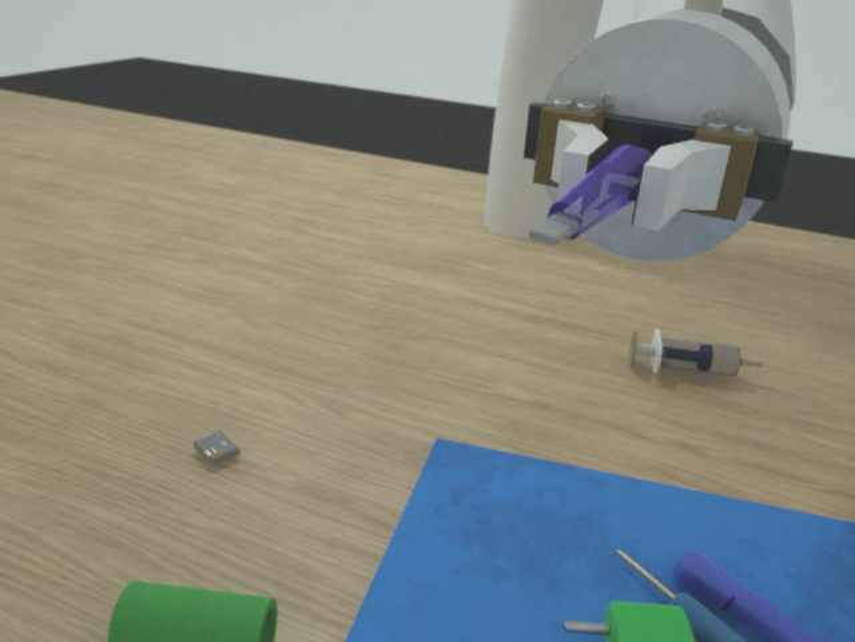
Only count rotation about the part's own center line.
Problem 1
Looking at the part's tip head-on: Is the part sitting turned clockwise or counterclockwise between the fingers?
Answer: Clockwise
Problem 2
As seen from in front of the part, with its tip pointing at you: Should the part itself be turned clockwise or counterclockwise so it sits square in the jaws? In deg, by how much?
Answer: 5° counterclockwise
